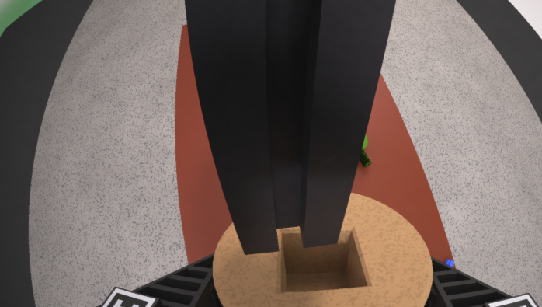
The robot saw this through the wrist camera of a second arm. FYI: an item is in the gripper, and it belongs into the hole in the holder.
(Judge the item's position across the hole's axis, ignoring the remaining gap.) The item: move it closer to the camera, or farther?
Closer
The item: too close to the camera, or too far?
Too far
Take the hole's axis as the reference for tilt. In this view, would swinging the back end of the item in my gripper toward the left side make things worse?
No
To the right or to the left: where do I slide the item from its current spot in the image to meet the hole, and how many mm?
To the right, 8 mm
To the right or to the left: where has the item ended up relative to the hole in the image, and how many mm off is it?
To the left, 8 mm
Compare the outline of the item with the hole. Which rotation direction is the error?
Counterclockwise
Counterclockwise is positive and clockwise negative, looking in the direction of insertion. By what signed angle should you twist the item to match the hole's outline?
-7°
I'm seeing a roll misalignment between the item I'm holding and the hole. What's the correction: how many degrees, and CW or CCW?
7° CW
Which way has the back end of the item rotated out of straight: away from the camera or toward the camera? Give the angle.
Toward the camera, 17°
